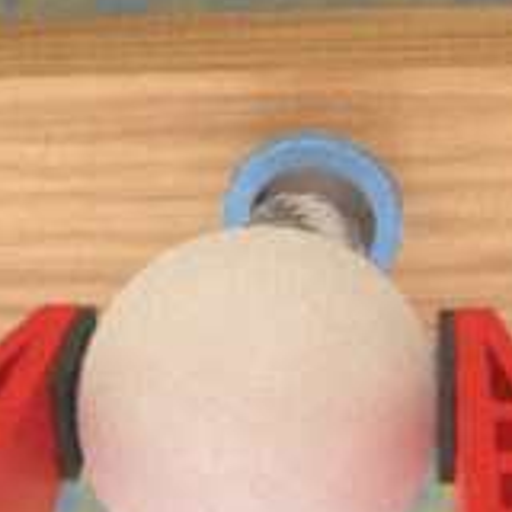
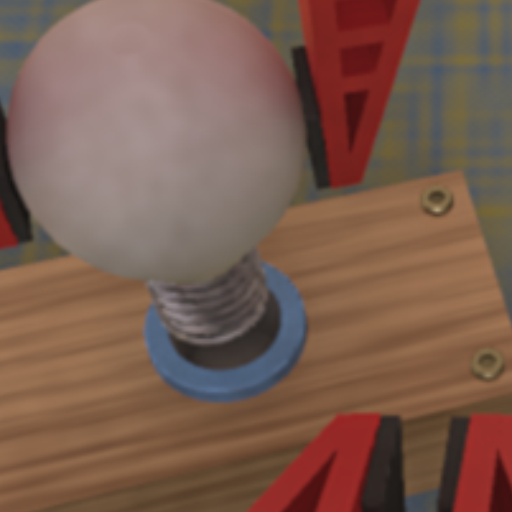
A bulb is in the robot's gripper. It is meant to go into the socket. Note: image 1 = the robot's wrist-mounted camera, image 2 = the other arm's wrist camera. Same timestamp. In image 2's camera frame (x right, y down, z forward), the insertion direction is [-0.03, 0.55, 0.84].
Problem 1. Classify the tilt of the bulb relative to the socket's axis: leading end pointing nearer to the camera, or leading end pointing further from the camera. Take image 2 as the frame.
Nearer
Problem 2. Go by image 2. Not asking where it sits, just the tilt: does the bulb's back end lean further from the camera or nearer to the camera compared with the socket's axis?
Further
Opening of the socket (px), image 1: x=311, y=226
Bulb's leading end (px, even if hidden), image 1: x=301, y=249
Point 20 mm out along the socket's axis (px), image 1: x=299, y=296
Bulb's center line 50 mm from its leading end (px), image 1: x=245, y=461
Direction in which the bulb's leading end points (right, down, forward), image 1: [0.05, -0.38, 0.92]
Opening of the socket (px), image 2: x=224, y=321
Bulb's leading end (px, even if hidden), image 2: x=213, y=300
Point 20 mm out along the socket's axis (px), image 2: x=204, y=248
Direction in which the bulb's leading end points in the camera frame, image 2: [0.00, 0.56, 0.83]
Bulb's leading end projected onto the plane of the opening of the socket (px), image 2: x=219, y=323
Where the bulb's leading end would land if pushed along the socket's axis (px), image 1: x=305, y=227
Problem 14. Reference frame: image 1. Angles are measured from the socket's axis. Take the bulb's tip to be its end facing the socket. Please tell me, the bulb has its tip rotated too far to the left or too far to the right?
Too far to the right.
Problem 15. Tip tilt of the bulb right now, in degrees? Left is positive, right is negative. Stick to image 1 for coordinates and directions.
-2°
